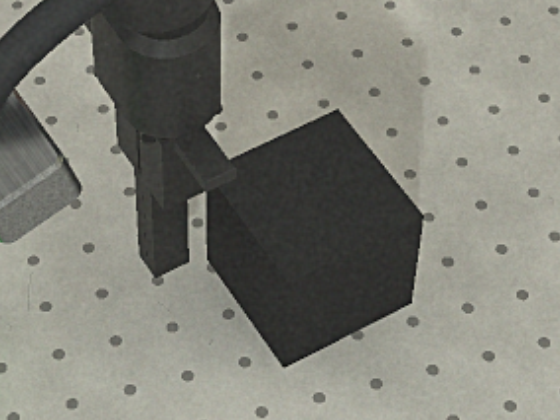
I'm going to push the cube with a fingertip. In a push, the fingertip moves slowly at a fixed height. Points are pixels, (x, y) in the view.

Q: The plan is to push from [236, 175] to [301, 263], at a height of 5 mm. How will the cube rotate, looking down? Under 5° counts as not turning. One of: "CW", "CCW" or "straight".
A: straight
